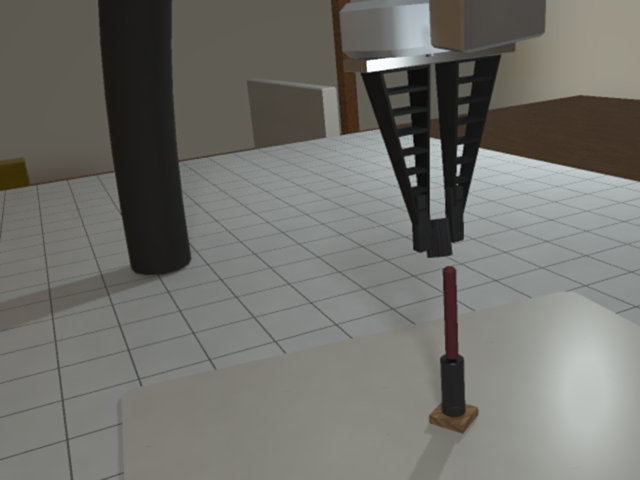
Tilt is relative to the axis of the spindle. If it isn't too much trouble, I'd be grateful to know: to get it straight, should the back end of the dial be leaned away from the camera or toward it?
Toward
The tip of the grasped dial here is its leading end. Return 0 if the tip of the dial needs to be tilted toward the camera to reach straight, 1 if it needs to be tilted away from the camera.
1
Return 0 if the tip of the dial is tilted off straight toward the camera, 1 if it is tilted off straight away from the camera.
0
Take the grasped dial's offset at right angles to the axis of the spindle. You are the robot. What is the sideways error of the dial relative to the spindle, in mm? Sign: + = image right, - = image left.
-5.2 mm
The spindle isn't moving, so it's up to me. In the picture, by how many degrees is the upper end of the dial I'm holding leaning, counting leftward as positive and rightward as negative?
4.2°
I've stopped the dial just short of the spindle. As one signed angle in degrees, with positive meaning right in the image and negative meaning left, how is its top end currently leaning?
-4.2°
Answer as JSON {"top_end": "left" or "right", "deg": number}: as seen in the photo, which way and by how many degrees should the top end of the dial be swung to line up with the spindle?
{"top_end": "right", "deg": 4.2}
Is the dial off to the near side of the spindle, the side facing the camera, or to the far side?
near
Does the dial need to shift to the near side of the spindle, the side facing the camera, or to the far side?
far
